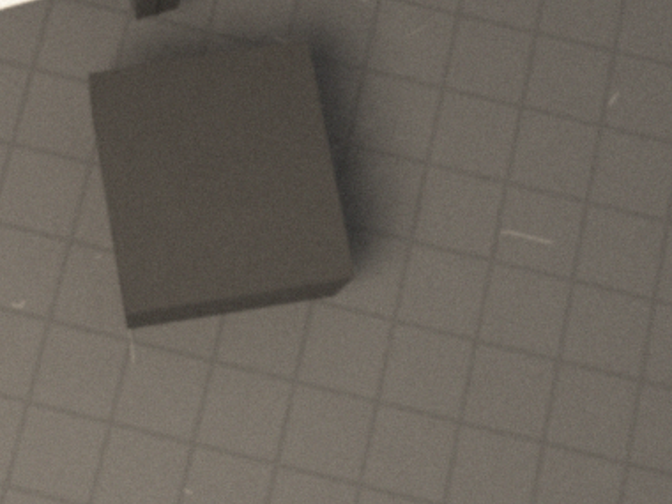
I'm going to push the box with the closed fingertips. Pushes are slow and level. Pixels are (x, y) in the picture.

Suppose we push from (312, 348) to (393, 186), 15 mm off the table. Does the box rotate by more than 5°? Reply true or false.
true
